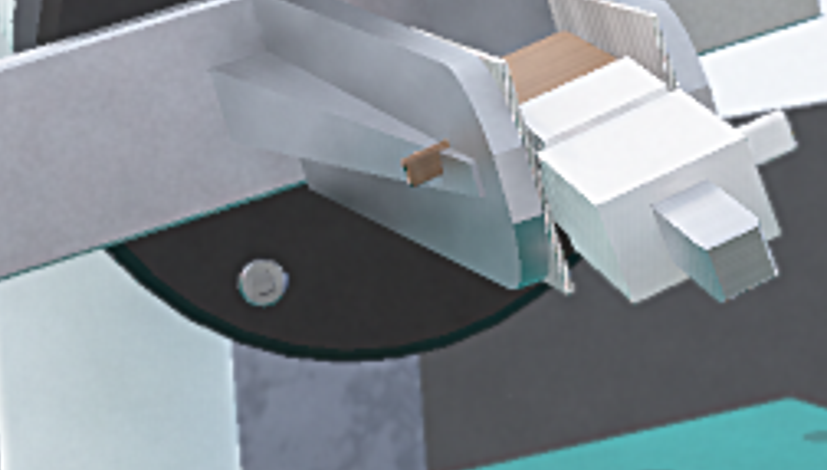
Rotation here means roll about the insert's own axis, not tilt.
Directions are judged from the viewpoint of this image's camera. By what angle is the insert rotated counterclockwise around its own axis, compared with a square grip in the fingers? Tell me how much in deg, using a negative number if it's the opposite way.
7
